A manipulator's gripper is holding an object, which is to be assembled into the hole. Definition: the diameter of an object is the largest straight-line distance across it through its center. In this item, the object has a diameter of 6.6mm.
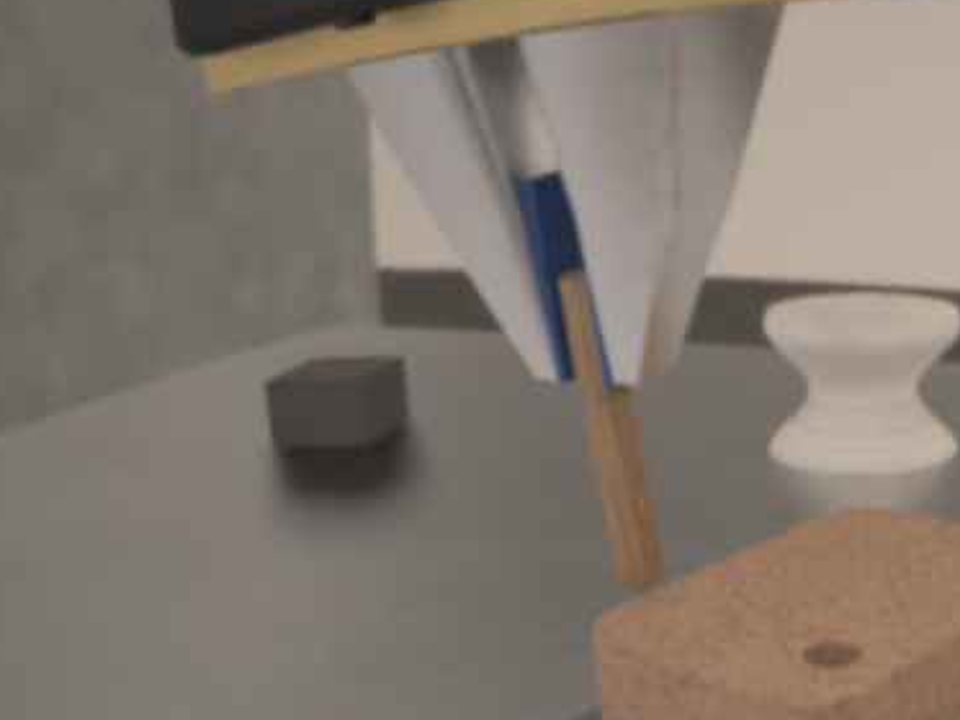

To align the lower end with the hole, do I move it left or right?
Right

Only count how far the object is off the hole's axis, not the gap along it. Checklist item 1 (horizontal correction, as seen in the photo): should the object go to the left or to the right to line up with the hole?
Right

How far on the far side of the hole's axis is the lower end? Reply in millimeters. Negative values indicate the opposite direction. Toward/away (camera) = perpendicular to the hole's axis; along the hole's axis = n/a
23.3

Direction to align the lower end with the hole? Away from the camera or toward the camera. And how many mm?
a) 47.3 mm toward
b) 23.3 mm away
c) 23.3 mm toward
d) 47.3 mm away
c

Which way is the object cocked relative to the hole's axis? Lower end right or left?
Right

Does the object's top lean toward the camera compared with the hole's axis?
Yes
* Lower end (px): (644, 587)
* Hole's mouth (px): (831, 654)
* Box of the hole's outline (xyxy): [801, 642, 862, 667]
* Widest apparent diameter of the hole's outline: 62 px
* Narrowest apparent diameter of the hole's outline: 26 px
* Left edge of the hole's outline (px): (801, 656)
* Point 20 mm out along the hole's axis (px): (827, 496)
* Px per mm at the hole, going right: 8.3

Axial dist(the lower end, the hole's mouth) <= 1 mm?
Yes
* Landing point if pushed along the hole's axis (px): (644, 593)
